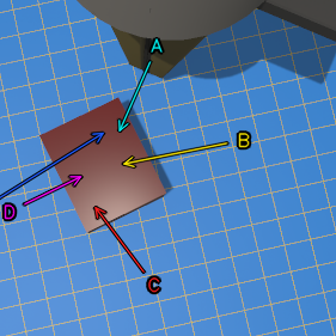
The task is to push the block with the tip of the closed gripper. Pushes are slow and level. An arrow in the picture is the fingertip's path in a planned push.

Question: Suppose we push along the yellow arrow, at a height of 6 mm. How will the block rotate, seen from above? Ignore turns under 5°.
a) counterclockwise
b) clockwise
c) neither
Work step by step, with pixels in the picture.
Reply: The push goes from [227, 143] to [124, 163].
In the picture, it goes mostly left.
The center of mass is at [103, 167].
The push's line passes through the center of mass.
Pushing left, through the center of mass, slides it with almost no turn.
Answer: c
